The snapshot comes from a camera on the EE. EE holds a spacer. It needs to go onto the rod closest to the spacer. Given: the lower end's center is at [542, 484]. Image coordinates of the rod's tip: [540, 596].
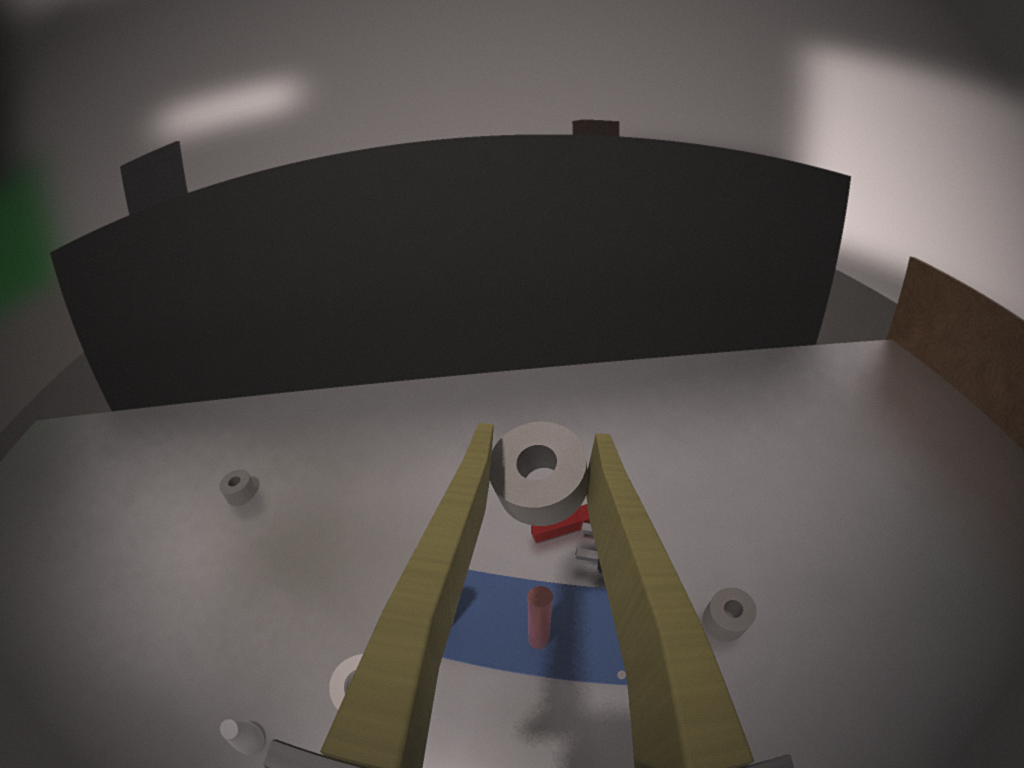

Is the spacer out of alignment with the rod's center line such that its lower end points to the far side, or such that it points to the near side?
far side
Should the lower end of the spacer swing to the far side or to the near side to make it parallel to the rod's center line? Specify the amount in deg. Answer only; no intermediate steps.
16° to the near side
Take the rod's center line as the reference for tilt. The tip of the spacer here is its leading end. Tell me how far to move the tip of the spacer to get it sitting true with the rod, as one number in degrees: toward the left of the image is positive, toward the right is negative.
8°
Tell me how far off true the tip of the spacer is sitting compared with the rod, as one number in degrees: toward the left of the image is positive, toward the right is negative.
-8°
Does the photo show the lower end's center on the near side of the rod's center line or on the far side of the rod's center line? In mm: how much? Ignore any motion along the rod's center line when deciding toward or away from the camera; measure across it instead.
0 mm
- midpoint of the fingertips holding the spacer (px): [541, 455]
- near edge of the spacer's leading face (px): [543, 526]
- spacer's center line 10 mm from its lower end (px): [538, 470]
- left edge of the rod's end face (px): [527, 596]
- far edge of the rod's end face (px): [540, 585]
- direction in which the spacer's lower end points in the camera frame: [0.19, 0.65, 0.74]
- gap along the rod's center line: 80 mm
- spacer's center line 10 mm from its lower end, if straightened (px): [543, 463]
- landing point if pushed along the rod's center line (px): [539, 596]
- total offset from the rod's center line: 0 mm
